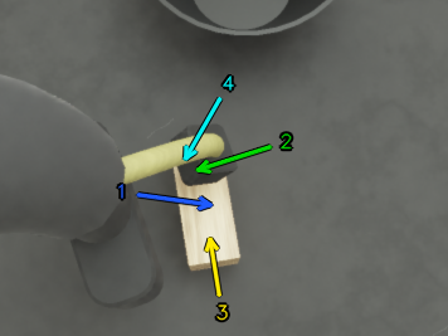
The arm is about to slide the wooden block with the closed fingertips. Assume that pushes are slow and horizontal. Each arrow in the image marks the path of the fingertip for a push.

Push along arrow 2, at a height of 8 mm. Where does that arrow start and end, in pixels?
From (269, 147) to (198, 169)

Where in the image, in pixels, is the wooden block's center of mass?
(204, 204)

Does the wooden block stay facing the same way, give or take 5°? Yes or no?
No
